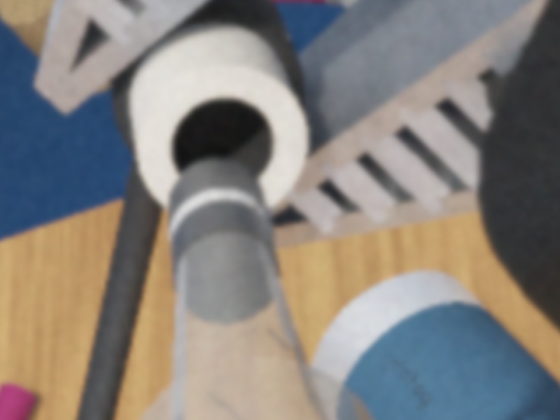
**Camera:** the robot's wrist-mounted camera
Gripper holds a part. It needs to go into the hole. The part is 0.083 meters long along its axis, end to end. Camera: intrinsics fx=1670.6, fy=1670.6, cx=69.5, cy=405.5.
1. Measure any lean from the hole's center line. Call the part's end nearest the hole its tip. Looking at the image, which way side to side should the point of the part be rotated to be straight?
Left
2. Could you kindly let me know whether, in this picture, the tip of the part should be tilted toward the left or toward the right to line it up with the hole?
The tip should be tilted toward the left.
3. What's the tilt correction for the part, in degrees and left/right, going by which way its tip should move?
2.4° left
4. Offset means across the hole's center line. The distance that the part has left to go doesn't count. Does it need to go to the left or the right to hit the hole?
right
